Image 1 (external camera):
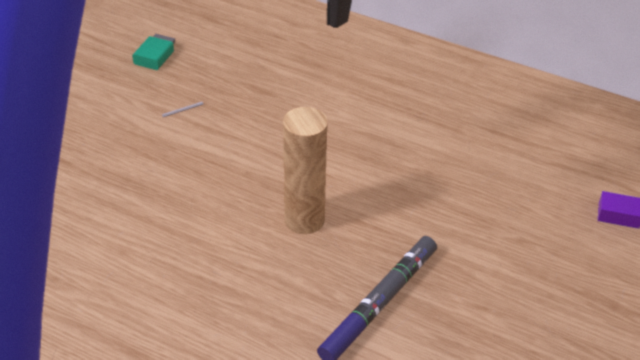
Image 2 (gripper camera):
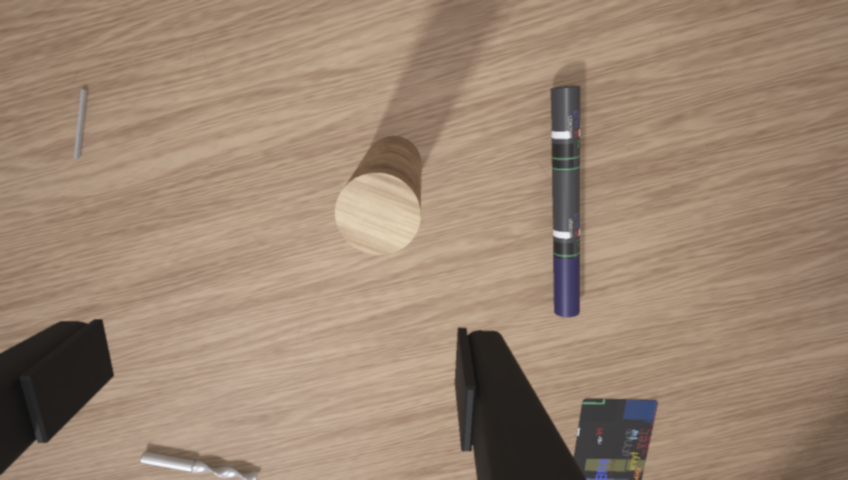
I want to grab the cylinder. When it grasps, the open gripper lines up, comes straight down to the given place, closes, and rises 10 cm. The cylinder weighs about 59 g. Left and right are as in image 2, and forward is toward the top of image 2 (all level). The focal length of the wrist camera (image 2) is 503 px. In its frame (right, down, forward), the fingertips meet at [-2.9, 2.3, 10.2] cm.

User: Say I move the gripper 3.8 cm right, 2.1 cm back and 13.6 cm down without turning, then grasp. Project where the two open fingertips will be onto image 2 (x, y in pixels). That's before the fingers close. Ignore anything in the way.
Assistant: [368, 234] and [517, 238]

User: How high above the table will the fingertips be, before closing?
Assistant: 7.6 cm

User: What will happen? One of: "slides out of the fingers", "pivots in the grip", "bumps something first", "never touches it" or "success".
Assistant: bumps something first
